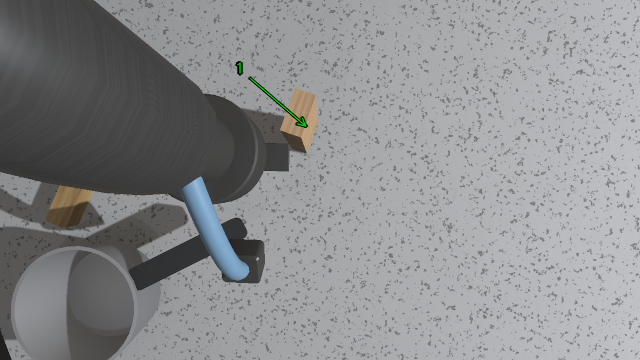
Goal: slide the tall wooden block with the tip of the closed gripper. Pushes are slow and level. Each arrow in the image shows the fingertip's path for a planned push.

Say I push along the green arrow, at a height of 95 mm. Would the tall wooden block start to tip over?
Yes
